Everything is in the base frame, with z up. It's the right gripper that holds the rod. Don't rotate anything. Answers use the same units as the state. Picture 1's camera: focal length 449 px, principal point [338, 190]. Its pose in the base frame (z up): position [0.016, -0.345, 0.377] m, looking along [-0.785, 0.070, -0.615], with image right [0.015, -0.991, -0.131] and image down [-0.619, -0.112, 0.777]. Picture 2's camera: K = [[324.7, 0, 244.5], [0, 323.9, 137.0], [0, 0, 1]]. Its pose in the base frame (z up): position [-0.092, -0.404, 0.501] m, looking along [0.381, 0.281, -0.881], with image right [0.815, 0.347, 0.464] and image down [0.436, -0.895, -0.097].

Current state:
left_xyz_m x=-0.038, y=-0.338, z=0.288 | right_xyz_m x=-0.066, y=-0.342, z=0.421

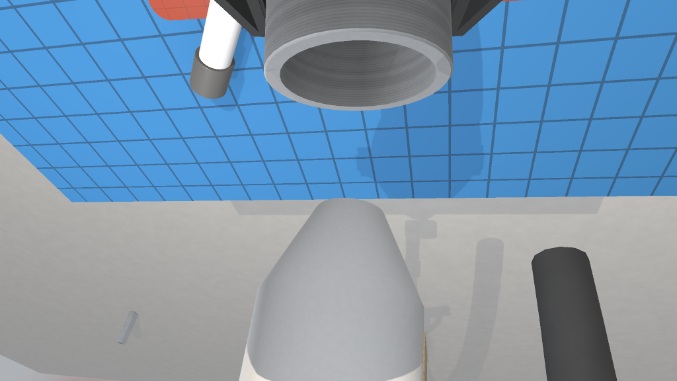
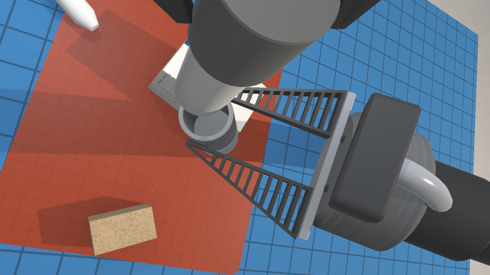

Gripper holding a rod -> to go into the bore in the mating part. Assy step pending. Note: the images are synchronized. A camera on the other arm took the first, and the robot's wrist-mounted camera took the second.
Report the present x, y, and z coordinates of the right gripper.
x=-0.066, y=-0.342, z=0.421

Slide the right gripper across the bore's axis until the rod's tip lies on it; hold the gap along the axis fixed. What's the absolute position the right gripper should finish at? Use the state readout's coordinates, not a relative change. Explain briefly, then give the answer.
Now at x=-0.066, y=-0.342, z=0.421
Move by x=0.002, y=-0.001, z=0.001
x: -0.066 + 0.002 = -0.064
y: -0.342 - 0.001 = -0.343
z: 0.421 + 0.001 = 0.422
So: x=-0.064, y=-0.343, z=0.422
